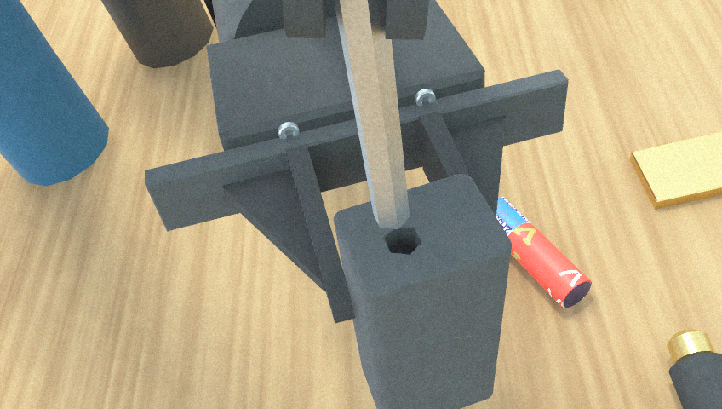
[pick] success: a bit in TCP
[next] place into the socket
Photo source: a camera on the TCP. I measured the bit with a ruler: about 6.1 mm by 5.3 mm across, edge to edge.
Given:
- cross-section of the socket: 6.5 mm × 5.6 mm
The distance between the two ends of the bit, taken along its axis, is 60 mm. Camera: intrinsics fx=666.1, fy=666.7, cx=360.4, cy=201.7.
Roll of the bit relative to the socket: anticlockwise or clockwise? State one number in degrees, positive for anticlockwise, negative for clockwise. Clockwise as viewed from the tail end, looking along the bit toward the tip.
1
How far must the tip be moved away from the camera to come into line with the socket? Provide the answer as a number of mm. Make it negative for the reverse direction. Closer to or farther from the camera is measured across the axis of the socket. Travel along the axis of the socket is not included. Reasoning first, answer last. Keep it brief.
Tip at (391, 216), socket at (402, 239)
Gap along the axis ≈ 5.3 mm
Pushed straight in, it lands at (393, 235)
Its miss has a component of 4.8 px further from the camera
Scale that way ≈ 4.58 px/mm
Offset = 4.8 / 4.58 = 1.0 mm
Final answer: -1.0
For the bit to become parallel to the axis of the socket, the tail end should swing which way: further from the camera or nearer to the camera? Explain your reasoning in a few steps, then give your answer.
If it were straight, the bit would be seen about 40° from end-on
It's seen about 33° from end-on
Its tail end leans 40 - 33 = 7° nearer to the camera, so its tip points further from the camera
Final answer: further
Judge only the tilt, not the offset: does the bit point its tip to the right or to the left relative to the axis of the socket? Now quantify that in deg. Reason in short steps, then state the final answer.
Tip at (391, 216)
30 mm back along its center line: (373, 91)
If it were straight, that would be at (378, 72)
The difference has a component of 6.5 px to the left
At about 7.61 px/mm, that's 6.5 / 7.61 = 0.9 mm
Its tail end leans asin(0.9 / 30) = 2° that way, so its tip points to the right
Final answer: 2° right
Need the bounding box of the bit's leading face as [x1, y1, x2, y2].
[374, 202, 408, 230]
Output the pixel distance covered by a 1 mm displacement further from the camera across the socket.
4.6
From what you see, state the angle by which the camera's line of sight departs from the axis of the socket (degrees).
38
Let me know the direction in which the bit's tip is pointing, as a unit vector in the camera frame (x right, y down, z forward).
[0.12, 0.56, 0.82]
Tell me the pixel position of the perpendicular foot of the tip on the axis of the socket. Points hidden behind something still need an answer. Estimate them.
(401, 220)
